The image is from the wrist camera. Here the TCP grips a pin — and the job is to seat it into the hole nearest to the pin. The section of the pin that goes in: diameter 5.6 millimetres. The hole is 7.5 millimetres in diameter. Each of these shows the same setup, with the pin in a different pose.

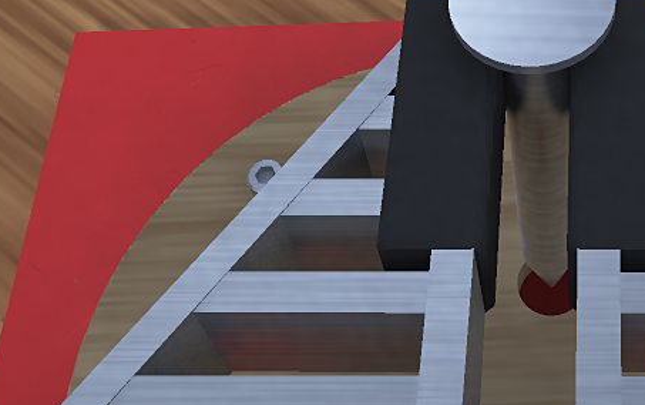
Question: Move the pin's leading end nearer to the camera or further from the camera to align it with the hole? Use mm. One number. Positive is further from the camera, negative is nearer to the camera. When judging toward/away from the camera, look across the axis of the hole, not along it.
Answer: 1.3
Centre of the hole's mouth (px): (551, 282)
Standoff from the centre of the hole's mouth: 2.9 mm

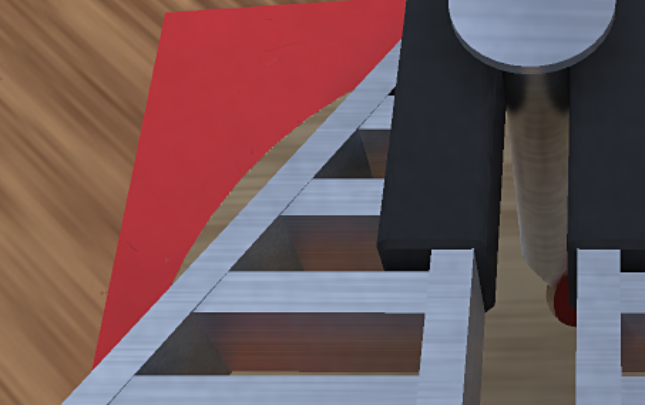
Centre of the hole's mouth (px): (580, 291)
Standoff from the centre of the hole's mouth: 3.7 mm

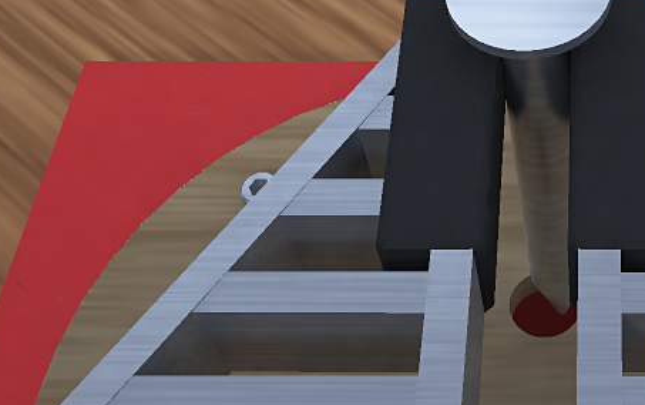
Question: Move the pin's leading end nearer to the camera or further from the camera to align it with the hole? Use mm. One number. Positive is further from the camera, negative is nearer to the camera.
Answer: 1.0
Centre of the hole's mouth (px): (545, 304)
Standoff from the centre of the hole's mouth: 0.2 mm

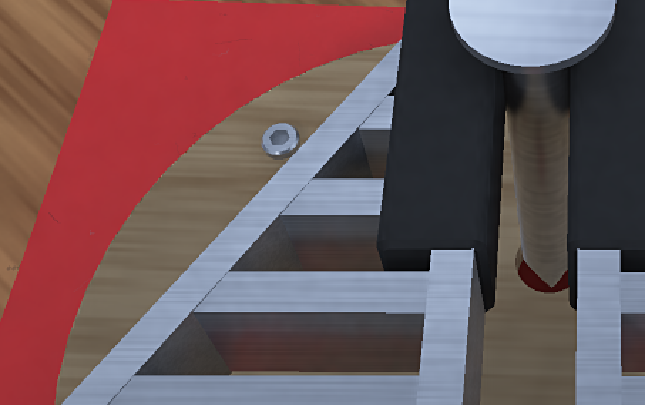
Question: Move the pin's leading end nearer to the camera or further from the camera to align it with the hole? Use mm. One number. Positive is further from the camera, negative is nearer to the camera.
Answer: 3.8
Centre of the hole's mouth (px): (550, 260)
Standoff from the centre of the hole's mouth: 2.6 mm

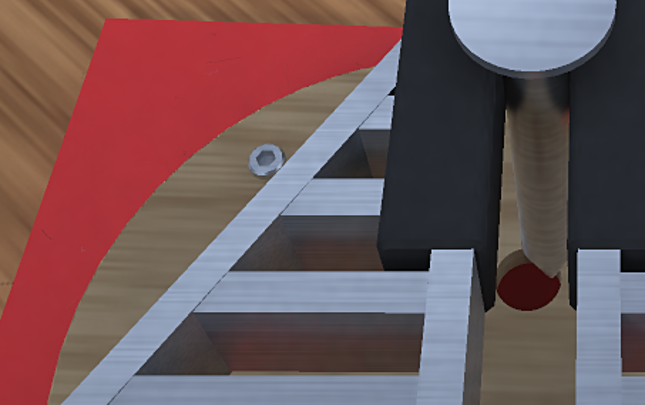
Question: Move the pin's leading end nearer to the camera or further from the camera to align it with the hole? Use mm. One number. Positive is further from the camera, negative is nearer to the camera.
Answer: 3.1
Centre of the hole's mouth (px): (527, 279)
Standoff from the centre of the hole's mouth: 7.3 mm

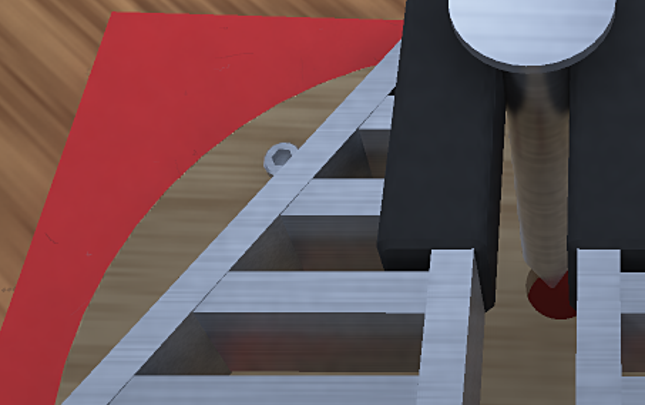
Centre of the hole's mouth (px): (561, 285)
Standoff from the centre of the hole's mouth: 0.4 mm

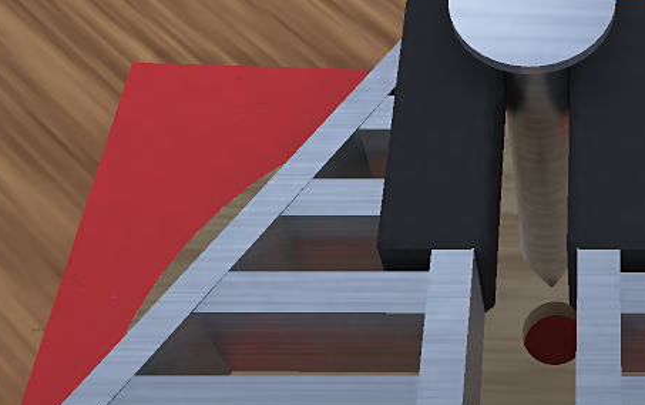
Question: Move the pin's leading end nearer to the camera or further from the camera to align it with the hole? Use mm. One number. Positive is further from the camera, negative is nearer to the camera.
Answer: 0.0
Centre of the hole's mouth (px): (555, 332)
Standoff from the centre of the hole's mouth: 13.4 mm

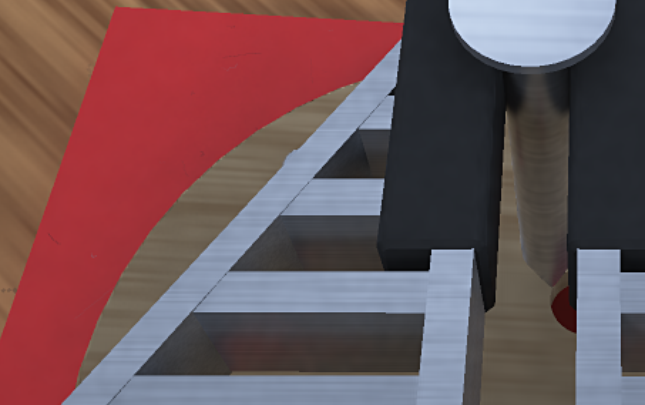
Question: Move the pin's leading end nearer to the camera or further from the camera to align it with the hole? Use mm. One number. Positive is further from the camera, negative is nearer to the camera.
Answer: -1.6
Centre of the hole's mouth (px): (586, 300)
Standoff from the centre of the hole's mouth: 0.2 mm
